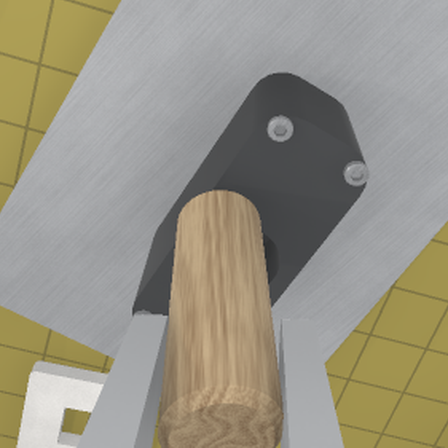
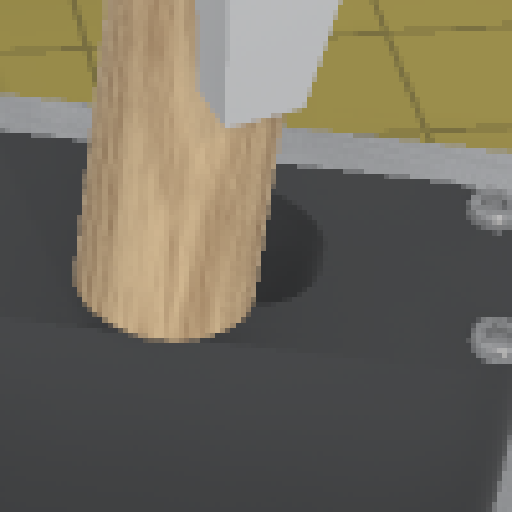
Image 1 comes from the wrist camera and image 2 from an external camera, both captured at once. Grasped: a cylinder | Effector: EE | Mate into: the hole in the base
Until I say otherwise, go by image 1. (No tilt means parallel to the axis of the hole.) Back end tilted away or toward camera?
away
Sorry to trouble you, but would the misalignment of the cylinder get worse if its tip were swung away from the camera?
No
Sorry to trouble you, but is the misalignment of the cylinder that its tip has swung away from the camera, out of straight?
No
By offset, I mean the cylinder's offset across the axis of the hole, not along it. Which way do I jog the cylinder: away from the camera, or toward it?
away
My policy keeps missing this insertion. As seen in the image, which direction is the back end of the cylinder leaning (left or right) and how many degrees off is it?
Right, 5 degrees
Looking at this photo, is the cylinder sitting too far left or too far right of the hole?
It's sitting too far left.
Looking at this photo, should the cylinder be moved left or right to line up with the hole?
It should be moved right.
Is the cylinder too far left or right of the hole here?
left
